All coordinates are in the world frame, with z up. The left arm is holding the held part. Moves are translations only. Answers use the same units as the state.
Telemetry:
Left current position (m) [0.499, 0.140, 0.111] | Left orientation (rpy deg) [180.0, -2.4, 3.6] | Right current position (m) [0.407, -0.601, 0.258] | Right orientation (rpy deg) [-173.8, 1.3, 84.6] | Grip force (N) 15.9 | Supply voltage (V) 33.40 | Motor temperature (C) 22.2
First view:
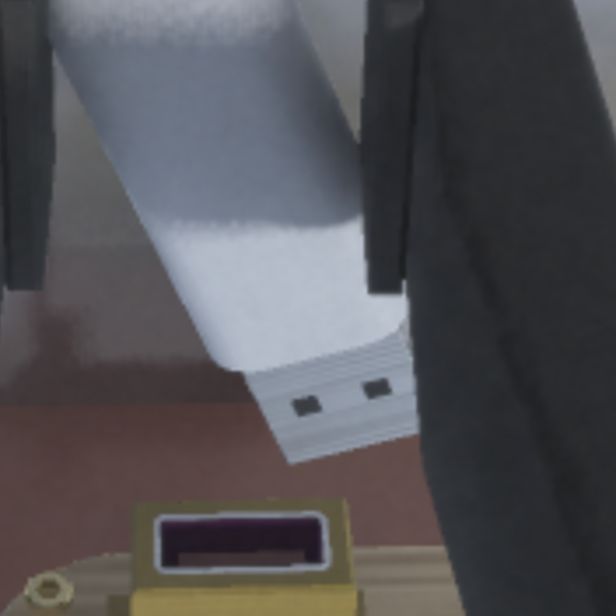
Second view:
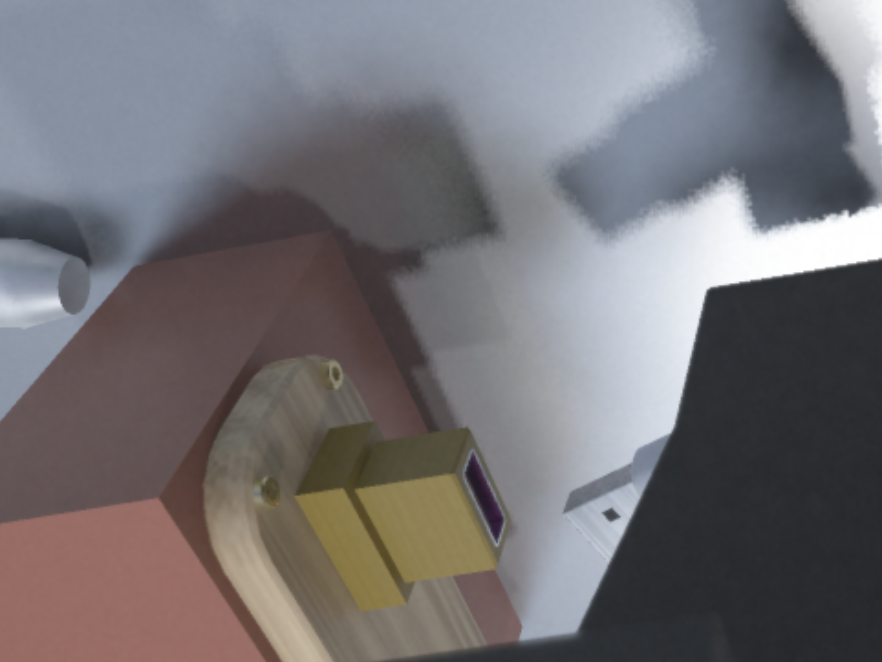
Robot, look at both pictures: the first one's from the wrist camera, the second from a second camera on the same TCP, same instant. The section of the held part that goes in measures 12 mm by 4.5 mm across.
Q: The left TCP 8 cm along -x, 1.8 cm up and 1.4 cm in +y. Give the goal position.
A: [0.419, 0.154, 0.129]
